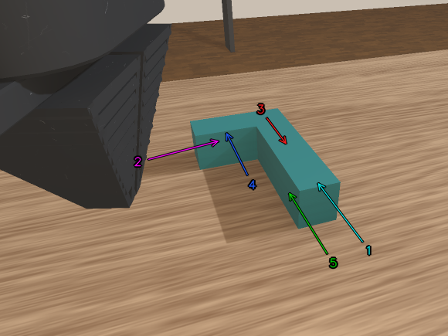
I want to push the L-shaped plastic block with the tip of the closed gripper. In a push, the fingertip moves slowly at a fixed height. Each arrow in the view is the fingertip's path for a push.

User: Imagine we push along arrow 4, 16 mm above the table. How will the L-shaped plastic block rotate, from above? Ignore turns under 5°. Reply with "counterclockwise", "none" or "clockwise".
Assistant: clockwise

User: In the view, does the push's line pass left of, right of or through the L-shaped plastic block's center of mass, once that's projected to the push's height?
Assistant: Left of it

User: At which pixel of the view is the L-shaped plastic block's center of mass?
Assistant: (267, 153)

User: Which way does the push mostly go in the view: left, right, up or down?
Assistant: up
